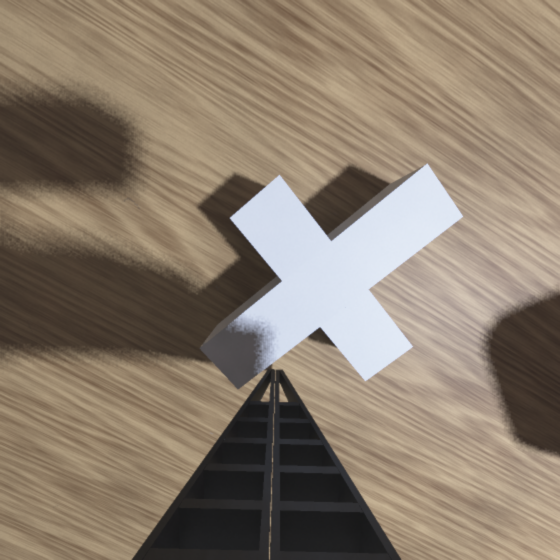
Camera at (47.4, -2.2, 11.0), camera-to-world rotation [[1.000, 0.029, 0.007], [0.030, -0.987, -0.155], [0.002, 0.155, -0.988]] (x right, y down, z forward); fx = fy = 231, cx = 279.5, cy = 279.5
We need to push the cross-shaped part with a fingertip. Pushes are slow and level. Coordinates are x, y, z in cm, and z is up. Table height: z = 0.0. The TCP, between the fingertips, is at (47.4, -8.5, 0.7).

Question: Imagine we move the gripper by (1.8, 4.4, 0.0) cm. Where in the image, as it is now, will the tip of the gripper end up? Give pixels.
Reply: (317, 285)

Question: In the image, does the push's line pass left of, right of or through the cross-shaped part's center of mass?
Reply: Through it

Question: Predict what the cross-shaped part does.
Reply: It slides along with almost no turn.

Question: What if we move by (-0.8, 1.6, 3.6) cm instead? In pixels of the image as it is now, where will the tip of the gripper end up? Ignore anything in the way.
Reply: (249, 391)

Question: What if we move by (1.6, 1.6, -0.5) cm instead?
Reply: (308, 338)
